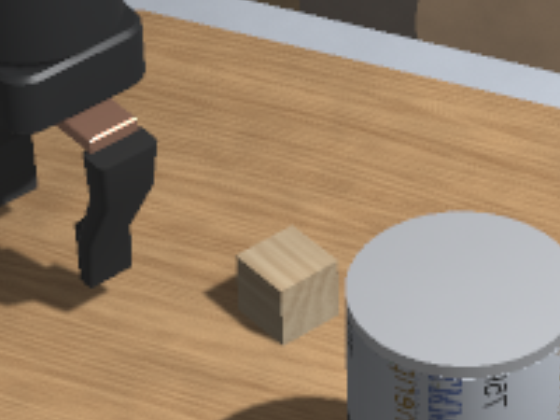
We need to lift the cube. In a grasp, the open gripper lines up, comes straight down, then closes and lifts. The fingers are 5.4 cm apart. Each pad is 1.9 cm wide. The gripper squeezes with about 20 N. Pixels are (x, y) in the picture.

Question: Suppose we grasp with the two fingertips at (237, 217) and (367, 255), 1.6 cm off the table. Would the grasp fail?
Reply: Yes
